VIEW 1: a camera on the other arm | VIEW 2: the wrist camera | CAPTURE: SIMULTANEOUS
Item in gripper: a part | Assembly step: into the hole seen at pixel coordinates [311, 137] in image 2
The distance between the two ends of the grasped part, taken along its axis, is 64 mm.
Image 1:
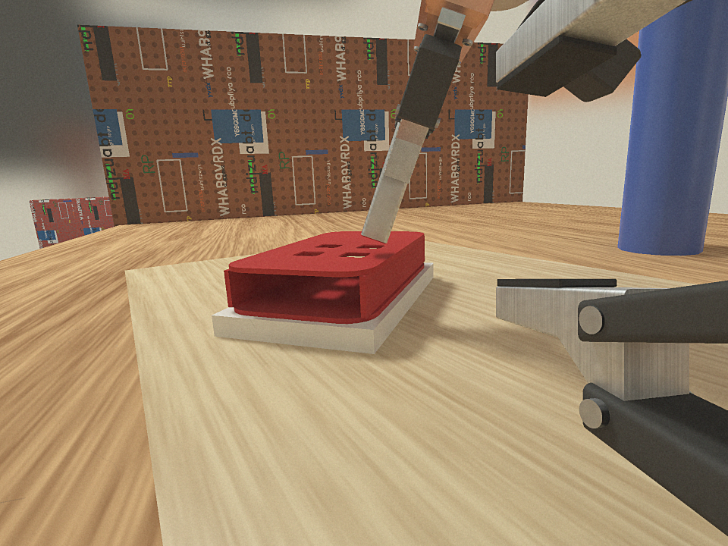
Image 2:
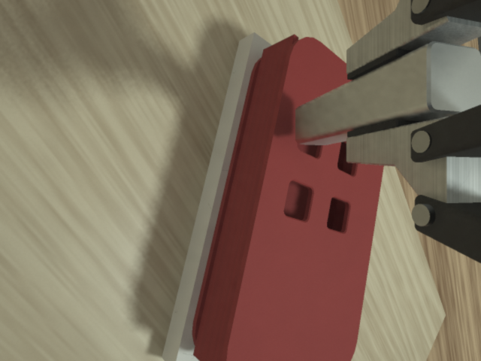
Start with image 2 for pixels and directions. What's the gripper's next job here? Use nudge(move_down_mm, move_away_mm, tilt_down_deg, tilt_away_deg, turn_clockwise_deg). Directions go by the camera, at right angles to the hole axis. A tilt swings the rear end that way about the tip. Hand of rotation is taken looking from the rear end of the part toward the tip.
nudge(4.9, 10.9, 4, 20, 16)
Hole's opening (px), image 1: (355, 254)
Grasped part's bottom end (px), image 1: (374, 238)
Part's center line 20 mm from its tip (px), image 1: (385, 204)
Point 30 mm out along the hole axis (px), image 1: (352, 202)
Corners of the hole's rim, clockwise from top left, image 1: (337, 256), (347, 251), (371, 252), (363, 257)
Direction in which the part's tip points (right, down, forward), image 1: [-0.31, 0.92, 0.25]
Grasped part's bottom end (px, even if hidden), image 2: (311, 126)
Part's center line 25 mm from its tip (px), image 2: (348, 114)
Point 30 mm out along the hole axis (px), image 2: (373, 129)
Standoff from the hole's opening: 9.7 mm
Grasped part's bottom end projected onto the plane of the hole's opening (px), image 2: (294, 129)
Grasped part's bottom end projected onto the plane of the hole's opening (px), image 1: (374, 254)
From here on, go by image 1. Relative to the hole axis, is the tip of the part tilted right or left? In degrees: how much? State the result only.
20° left
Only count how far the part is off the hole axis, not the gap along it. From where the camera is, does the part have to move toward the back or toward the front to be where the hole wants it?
back
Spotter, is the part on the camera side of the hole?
Yes
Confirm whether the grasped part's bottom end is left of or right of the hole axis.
Right
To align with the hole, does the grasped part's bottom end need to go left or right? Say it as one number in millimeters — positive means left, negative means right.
11.4
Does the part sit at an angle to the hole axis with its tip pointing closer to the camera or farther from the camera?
Farther
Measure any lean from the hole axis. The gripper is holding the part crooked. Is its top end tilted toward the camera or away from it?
toward
